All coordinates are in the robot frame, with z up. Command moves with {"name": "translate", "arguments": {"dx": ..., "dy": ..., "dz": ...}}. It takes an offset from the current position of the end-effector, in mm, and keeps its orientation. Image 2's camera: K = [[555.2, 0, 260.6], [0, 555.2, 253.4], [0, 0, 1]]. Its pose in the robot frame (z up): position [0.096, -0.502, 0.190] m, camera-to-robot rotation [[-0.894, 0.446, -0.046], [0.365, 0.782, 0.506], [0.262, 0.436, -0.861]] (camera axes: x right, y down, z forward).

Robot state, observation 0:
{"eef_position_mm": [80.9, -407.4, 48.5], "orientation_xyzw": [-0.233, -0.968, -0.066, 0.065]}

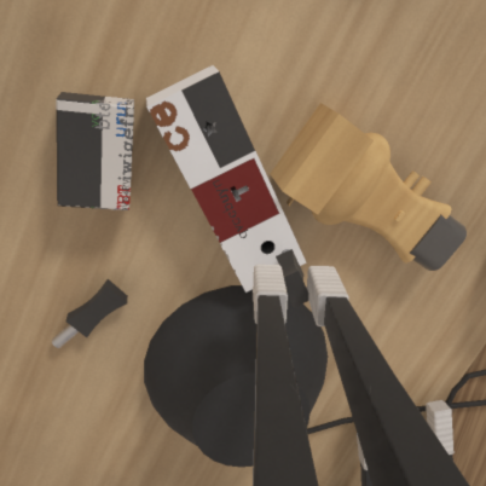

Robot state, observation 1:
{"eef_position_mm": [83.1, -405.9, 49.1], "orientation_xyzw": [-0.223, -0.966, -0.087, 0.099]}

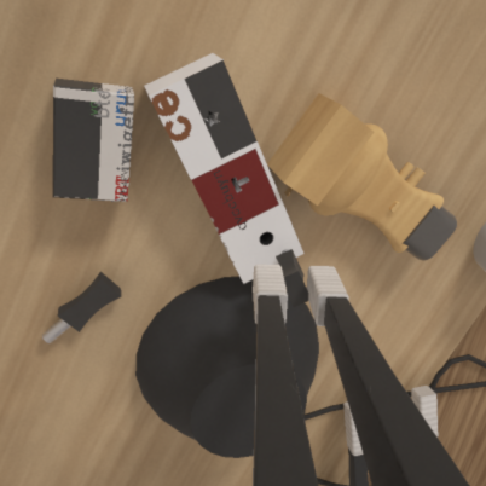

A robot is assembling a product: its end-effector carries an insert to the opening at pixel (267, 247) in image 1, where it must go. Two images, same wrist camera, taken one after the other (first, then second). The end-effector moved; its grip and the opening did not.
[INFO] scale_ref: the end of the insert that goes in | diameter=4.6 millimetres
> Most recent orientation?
[-0.223, -0.966, -0.087, 0.099]

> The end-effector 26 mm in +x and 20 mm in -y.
{"name": "translate", "arguments": {"dx": 26.0, "dy": -20.0, "dz": 0.0}}
